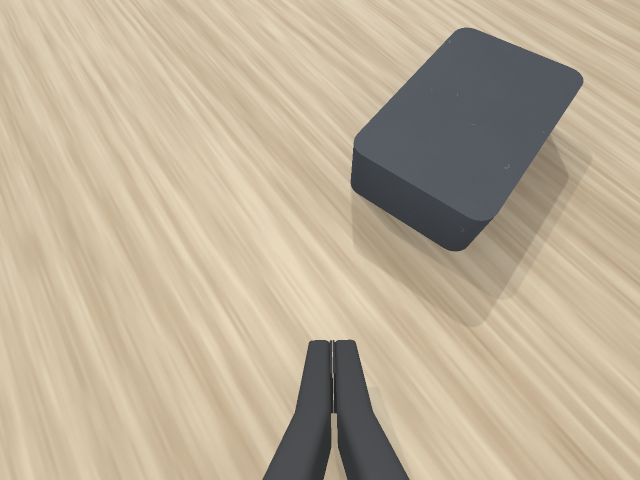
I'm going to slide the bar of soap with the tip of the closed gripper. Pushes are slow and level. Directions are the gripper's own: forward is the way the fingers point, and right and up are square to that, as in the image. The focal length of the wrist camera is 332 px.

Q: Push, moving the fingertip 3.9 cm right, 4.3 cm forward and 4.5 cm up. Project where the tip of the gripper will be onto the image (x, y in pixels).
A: (426, 193)

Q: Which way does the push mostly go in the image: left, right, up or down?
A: up

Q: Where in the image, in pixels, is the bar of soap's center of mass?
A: (461, 132)

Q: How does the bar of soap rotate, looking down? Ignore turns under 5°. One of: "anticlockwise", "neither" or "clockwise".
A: neither

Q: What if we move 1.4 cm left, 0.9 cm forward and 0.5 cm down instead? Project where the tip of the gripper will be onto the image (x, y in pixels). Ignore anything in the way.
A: (292, 354)
